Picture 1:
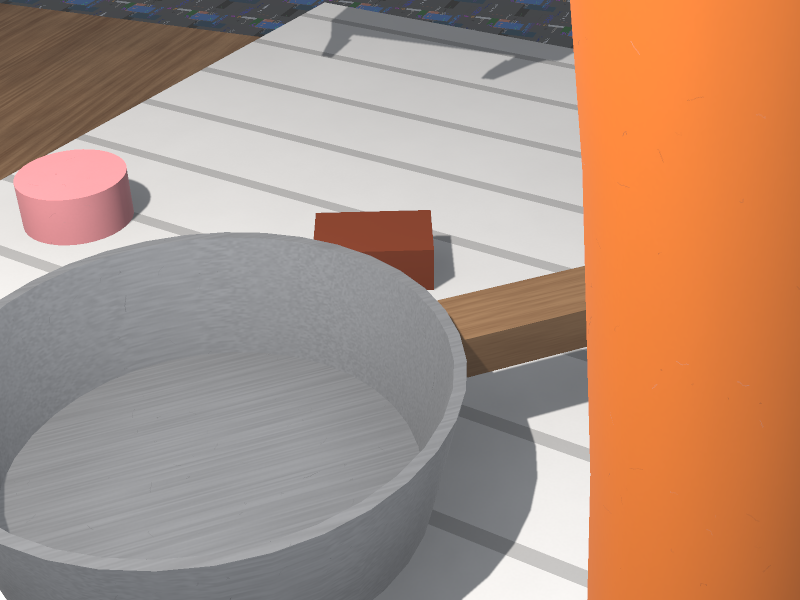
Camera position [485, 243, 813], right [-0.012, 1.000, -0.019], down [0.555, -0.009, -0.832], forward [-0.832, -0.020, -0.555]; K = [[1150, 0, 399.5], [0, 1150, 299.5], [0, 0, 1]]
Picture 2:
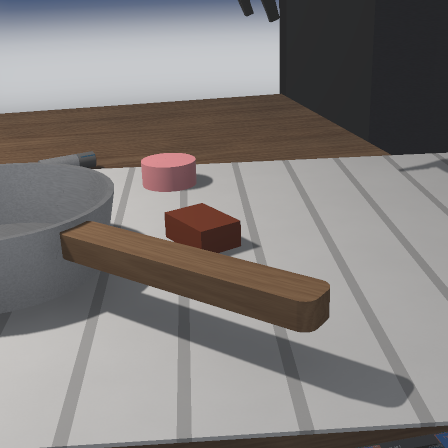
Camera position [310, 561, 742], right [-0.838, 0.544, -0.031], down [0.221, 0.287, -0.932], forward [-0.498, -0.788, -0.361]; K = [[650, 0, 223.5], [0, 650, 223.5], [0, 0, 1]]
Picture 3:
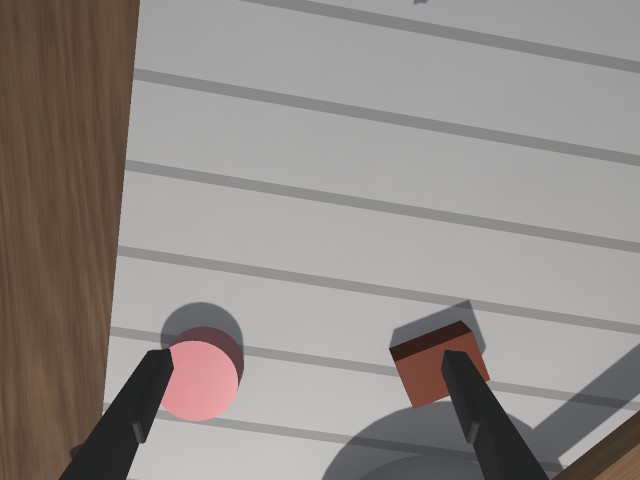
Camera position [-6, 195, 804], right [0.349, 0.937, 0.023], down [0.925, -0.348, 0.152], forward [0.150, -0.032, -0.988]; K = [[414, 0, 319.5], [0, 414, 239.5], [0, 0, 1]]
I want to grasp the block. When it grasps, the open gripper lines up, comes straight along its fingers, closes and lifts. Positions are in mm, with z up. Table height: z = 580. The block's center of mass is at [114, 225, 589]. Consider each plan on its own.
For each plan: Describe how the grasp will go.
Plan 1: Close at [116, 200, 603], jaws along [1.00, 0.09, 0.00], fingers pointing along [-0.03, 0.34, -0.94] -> The fingers miss it, and close on air.
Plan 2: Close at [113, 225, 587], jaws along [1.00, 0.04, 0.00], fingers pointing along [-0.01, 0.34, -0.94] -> It's held firmly, and lifts cleanly.
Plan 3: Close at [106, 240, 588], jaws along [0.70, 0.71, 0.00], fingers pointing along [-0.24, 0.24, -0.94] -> It slips out as the fingers close.
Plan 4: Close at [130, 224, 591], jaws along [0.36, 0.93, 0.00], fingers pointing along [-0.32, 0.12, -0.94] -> It slips out as the fingers close.
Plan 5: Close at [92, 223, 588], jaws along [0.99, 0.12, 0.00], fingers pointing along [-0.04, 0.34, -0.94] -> A finger hits the block on the way in.
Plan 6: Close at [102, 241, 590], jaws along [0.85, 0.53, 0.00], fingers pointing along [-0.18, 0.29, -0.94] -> It slips out as the fingers close.
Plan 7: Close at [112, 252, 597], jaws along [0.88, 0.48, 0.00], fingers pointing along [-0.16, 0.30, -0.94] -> It slips out as the fingers close.
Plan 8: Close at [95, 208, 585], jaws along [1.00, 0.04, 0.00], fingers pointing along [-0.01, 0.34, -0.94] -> A finger hits the block on the way in.
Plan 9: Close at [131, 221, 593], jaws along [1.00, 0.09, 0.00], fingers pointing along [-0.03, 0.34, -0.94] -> A finger hits the pan on the way in.
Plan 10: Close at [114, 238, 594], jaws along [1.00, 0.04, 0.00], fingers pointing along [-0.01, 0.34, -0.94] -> It's held firmly, and lifts cleanly.
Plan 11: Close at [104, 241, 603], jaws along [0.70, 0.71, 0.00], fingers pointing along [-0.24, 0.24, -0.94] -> The fingers miss it, and close on air.
